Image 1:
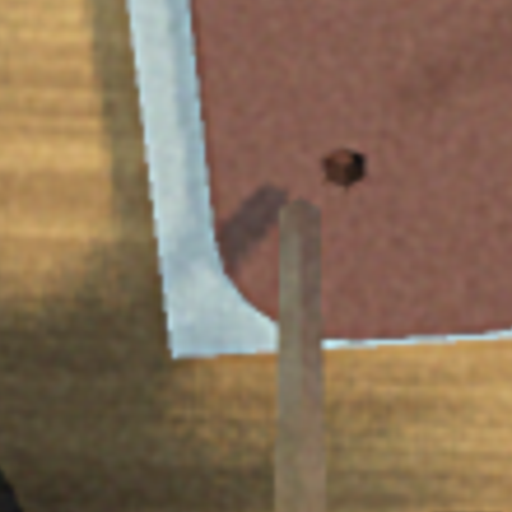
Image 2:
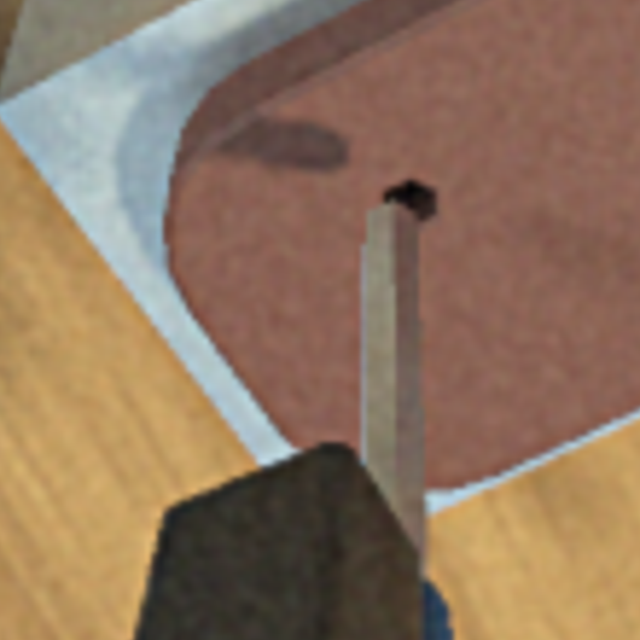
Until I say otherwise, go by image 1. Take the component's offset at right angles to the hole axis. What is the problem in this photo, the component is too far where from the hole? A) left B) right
A
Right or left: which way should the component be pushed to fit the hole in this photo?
It should be pushed to the right.
